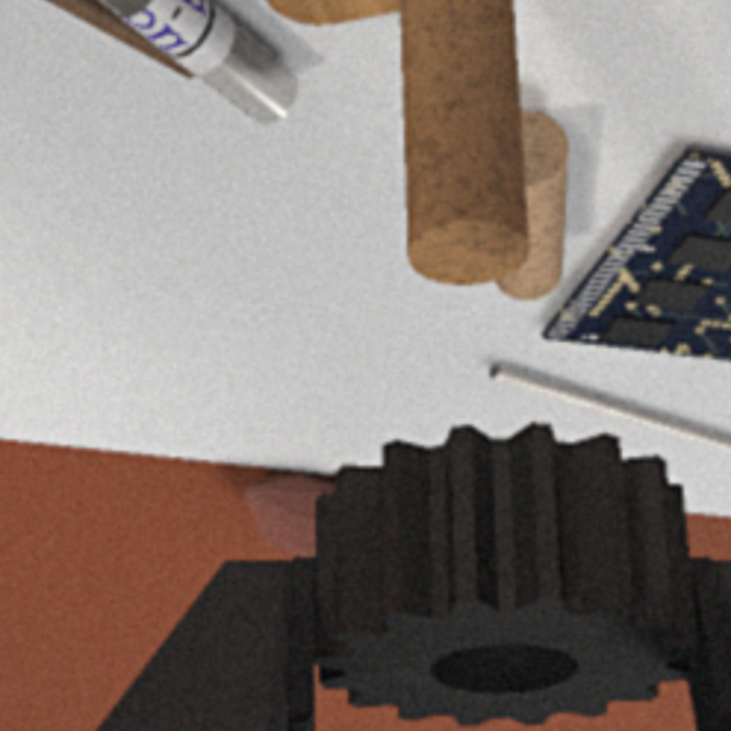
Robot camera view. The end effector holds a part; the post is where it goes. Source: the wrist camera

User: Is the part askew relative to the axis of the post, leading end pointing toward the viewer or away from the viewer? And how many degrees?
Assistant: 3 degrees away
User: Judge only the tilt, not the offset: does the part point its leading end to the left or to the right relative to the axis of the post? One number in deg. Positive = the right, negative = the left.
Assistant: 1
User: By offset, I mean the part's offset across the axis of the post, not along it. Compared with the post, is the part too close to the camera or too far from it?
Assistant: Too close
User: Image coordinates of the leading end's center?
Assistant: (497, 508)
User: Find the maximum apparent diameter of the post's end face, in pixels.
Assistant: 122
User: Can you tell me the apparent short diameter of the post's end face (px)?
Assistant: 64
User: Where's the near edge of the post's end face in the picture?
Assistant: (466, 221)
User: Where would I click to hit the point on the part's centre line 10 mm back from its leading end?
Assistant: (502, 613)
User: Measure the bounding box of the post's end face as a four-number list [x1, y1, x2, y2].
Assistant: [407, 221, 529, 285]
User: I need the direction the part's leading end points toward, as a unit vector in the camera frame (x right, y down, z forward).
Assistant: [0.00, -0.92, 0.40]
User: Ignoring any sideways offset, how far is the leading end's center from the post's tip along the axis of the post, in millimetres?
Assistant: 27 mm
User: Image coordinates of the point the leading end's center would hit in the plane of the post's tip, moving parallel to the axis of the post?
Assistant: (484, 243)
